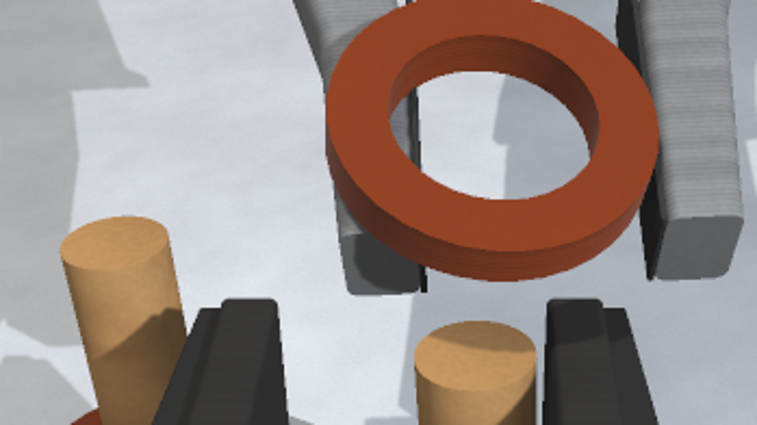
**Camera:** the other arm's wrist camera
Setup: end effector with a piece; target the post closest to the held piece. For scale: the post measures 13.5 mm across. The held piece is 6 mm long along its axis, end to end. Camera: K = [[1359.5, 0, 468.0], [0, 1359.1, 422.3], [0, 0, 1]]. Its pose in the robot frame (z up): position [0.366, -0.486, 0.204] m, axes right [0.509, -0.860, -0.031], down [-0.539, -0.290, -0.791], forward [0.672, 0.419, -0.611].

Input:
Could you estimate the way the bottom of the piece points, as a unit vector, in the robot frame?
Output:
[0.27, 0.33, -0.91]
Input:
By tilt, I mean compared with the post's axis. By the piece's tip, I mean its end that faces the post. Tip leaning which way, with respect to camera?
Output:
Away from the camera.
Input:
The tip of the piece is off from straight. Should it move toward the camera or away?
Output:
toward
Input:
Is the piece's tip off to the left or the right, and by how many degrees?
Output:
The left, 8°
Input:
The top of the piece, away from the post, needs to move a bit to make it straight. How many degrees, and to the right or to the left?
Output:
8° to the left
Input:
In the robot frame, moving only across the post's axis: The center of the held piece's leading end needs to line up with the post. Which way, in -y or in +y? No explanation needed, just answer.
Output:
-y
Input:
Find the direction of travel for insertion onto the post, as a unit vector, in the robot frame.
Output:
[0.00, 0.00, -1.00]
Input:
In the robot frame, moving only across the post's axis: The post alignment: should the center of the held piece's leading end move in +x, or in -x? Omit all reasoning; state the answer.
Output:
-x
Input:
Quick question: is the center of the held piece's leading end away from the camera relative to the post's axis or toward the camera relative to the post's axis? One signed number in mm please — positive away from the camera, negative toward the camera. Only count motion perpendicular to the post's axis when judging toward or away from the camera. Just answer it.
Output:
15
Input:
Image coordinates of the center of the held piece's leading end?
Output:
(487, 149)
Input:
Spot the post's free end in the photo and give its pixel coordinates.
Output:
(475, 354)
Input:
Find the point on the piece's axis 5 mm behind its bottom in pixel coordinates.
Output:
(493, 118)
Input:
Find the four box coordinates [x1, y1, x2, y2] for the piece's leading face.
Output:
[325, 29, 646, 283]
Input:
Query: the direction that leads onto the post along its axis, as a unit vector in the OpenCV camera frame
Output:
[0.03, 0.79, 0.61]
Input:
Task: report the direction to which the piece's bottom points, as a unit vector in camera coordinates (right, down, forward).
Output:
[-0.12, 0.48, 0.87]
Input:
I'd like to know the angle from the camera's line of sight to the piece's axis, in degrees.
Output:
41°
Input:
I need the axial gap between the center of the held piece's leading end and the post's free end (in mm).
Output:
17 mm
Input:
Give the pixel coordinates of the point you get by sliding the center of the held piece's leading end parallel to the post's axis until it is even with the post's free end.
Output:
(491, 280)
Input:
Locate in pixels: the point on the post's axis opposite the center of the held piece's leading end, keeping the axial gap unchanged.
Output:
(470, 217)
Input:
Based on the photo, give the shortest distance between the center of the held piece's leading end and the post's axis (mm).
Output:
15 mm
